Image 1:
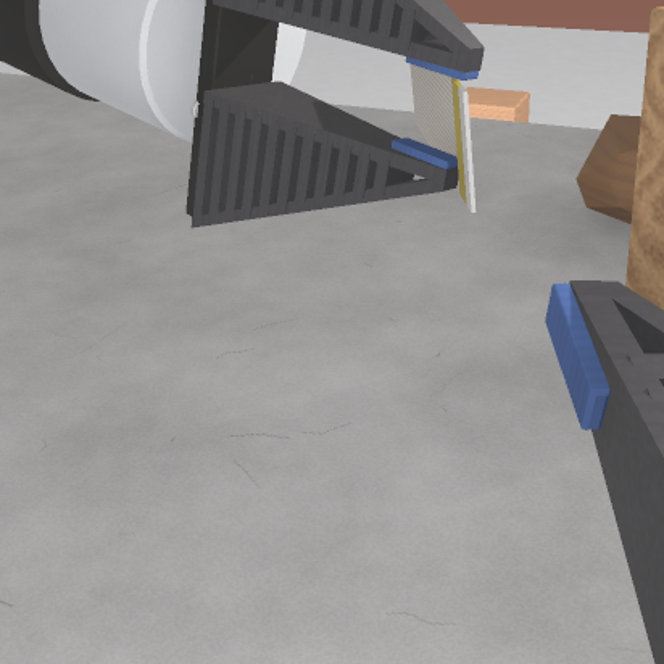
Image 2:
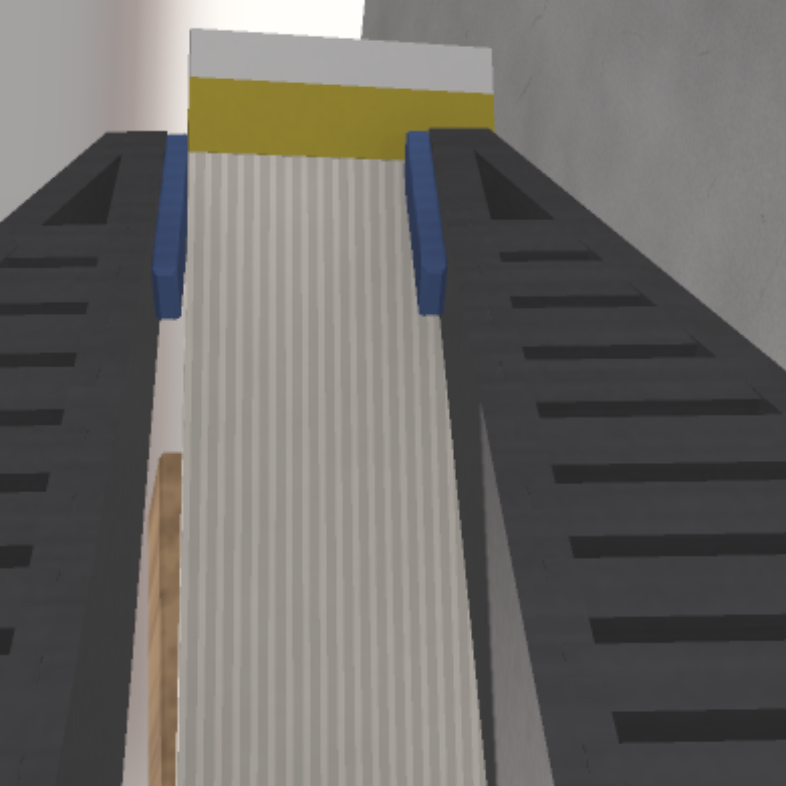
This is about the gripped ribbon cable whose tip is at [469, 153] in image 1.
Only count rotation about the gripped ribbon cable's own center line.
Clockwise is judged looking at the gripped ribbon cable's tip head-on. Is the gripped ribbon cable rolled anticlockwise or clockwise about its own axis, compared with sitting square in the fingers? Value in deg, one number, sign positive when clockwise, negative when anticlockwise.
-15

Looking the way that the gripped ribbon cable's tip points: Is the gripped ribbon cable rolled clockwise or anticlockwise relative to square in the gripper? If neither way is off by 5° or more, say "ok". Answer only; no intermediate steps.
Clockwise

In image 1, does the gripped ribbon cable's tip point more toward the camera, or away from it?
Toward

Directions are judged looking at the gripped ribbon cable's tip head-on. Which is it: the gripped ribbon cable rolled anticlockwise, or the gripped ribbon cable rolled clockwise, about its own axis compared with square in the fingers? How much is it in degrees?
Anticlockwise, 15°
